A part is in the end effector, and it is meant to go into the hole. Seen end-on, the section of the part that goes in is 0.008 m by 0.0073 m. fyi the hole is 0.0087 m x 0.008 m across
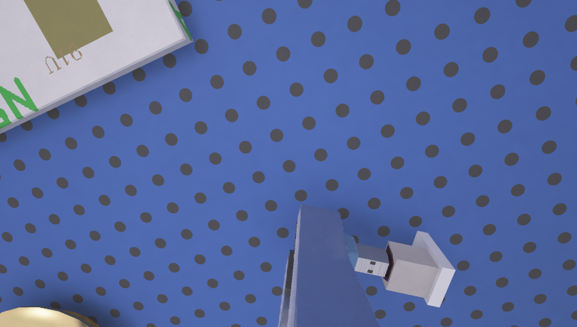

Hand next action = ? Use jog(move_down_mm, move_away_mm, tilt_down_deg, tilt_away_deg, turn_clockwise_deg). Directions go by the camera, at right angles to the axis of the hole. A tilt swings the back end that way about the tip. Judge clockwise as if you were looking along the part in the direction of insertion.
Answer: jog(-0.1, -0.1, 0, 0, 0)

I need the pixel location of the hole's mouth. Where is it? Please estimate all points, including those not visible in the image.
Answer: (387, 264)

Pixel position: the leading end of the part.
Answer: (384, 264)

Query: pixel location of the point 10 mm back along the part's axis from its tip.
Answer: (357, 258)

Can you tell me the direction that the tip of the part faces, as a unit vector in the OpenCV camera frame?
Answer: [0.98, 0.20, 0.00]

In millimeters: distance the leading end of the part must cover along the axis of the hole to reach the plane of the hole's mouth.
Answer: 0.8 mm

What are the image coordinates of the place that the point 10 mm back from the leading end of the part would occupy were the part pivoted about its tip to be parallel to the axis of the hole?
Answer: (357, 258)

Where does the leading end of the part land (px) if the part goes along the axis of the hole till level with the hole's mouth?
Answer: (387, 264)

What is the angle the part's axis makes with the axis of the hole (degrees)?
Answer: 0 deg
